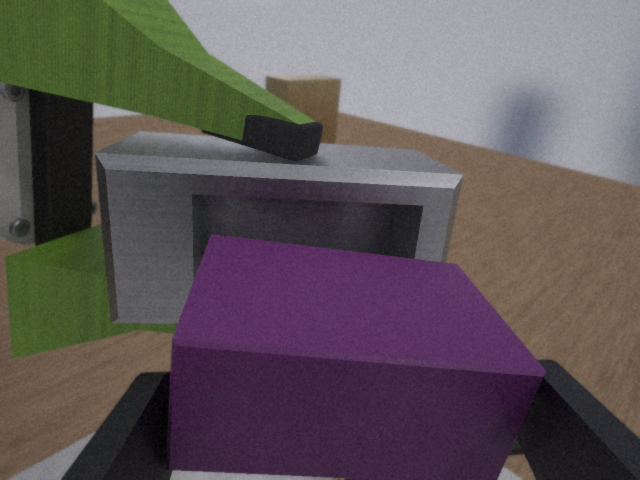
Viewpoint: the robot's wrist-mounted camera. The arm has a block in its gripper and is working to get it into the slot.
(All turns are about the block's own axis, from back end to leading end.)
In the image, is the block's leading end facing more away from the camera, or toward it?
away

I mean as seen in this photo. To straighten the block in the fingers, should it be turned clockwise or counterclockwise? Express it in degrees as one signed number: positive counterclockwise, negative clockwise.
11

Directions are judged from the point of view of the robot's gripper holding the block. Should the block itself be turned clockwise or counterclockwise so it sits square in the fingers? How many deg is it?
counterclockwise, 11°

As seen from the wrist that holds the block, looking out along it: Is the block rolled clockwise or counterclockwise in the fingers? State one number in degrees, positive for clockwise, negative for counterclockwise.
11

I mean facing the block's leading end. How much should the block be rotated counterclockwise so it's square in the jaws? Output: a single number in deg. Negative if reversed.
-11
